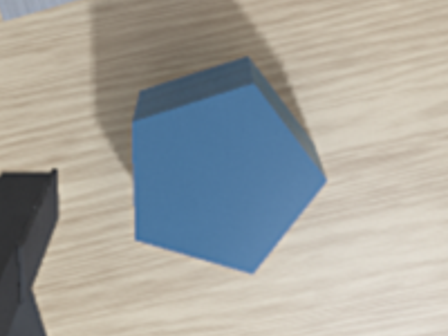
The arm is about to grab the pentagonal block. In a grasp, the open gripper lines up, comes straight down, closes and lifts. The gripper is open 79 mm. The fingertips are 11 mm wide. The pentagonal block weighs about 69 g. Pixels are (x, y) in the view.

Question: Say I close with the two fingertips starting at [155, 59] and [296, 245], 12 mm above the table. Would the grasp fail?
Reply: No.
